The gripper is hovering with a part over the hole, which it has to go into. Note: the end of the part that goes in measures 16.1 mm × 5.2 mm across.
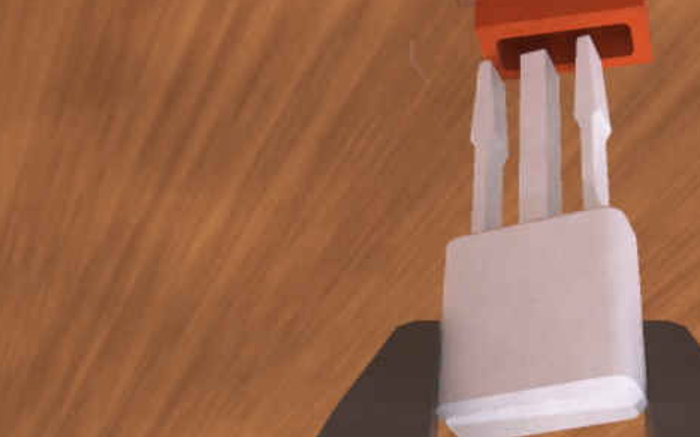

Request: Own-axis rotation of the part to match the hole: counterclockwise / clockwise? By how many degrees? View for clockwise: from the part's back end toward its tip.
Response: Clockwise, 9°
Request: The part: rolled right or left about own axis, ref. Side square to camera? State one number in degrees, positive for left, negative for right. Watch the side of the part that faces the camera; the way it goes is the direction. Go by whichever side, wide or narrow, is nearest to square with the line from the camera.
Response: 20
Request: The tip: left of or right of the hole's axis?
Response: Left
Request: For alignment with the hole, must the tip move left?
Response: No
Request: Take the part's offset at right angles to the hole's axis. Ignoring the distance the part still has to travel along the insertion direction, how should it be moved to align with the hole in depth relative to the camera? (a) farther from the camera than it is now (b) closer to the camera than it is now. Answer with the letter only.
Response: b
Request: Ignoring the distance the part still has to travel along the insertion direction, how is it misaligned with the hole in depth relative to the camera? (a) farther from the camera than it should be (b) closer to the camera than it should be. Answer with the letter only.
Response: a
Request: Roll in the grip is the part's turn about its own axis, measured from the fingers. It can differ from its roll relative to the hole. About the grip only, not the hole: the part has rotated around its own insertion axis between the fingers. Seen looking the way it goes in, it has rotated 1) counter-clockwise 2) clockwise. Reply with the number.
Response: 1
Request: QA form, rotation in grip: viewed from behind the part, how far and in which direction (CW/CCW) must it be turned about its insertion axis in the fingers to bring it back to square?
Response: 20° CW
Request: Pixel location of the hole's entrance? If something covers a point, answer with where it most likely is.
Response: (565, 47)
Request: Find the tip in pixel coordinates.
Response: (540, 62)
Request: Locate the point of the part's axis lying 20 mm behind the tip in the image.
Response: (540, 190)
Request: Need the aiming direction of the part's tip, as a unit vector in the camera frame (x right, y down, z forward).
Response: [0.00, -0.75, 0.66]
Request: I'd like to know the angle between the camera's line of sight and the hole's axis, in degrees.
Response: 46°
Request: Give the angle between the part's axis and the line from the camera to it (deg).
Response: 46°
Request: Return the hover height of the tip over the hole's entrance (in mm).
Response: 0.2 mm
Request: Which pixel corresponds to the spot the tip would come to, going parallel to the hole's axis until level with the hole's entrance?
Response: (540, 61)
